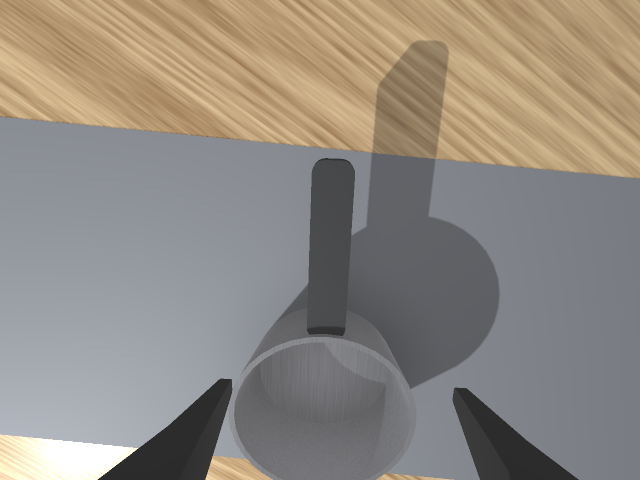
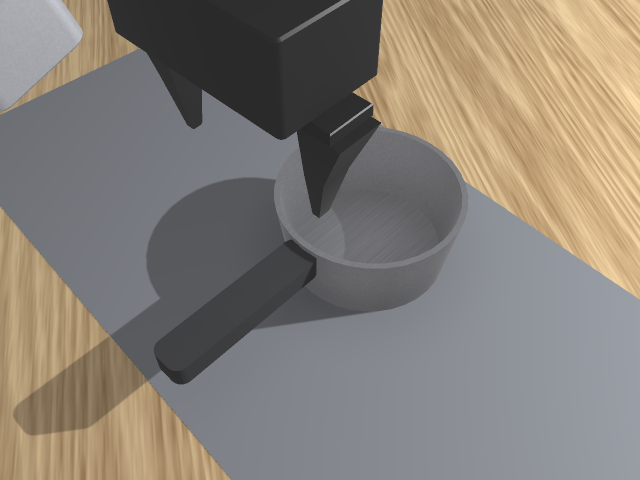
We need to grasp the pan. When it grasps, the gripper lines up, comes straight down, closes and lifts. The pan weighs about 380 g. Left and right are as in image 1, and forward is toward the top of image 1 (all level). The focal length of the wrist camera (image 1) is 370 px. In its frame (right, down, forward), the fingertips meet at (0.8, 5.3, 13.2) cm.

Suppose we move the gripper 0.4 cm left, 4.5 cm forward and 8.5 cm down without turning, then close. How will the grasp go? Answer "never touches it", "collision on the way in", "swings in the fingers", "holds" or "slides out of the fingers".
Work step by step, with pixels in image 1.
Open fingertips: (258, 213) and (404, 217)
Their height above the table: 4.0 cm
Way in: clear.
The fingers overlap it by 0.8 cm from their tips.
Width at the pads: 2.1 cm
Once gripped, the pads press on it head-on.
Weight: about 380 g
Center of mass: (323, 376), 11.7 cm horizontally from the middle of where it's gripped
That's more twist than the pads can resist.
Answer: swings in the fingers

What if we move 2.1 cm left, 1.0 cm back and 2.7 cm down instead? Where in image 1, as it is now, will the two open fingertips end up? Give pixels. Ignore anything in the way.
(201, 363) and (382, 370)

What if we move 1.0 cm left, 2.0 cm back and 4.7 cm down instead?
(238, 355) and (397, 361)
